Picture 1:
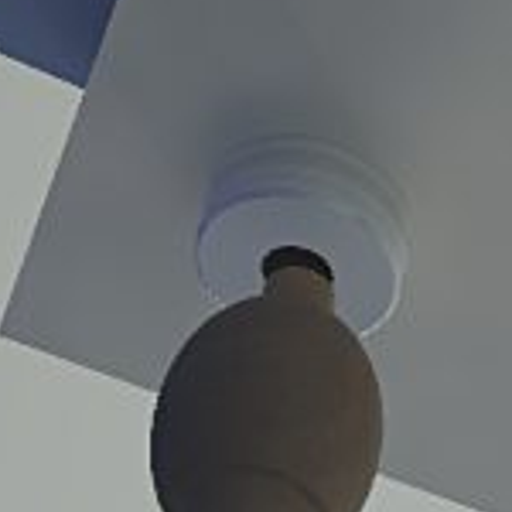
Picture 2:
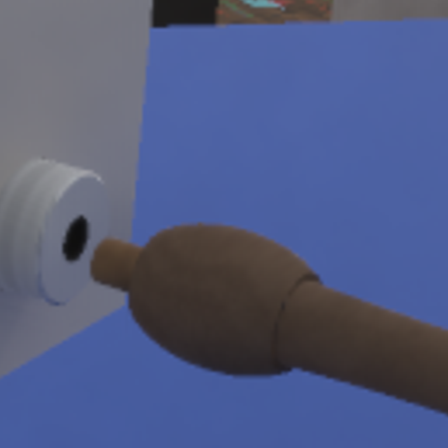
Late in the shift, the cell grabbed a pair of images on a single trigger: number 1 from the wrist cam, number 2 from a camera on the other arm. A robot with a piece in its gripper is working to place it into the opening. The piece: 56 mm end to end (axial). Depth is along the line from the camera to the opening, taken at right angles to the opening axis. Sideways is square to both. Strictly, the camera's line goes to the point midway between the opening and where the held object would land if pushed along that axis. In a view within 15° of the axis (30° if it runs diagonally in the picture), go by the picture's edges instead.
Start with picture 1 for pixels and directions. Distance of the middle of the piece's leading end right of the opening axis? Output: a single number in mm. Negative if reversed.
0.5
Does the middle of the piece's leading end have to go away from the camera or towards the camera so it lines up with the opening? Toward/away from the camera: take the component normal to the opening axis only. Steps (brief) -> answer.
Picture 1: tip at (300, 293), opening at (297, 273)
Picture 2: tip at (103, 259), opening at (76, 239)
Let g be the gap along the axis, d the offset away from picture 1's camera, and s the offset to the right in picture 1
s ≈ 0.5 mm
In picture 1 it looks 1.4 mm out along the axis: 0.68 g + 0.73 d = 1.4
In picture 2 it looks 3.3 mm out along the axis: 0.88 g + 0.39 d - 0.26 s = 3.3
Solving: g = 5.2 mm, d = -2.9 mm
Answer: away
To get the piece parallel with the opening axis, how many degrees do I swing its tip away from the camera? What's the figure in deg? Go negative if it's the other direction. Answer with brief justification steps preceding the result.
If it were straight, the piece would be seen about 43° from end-on
It's seen about 40° from end-on
Its back end leans 43 - 40 = 3° towards the camera, so its tip points away from the camera
Answer: -3
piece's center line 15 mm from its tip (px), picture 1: (268, 436)
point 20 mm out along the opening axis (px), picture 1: (251, 470)
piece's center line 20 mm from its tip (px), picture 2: (271, 314)
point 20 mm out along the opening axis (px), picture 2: (243, 287)
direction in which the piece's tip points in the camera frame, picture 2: [-0.76, -0.27, 0.58]
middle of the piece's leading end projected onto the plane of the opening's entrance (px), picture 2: (60, 247)
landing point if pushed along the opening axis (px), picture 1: (311, 245)
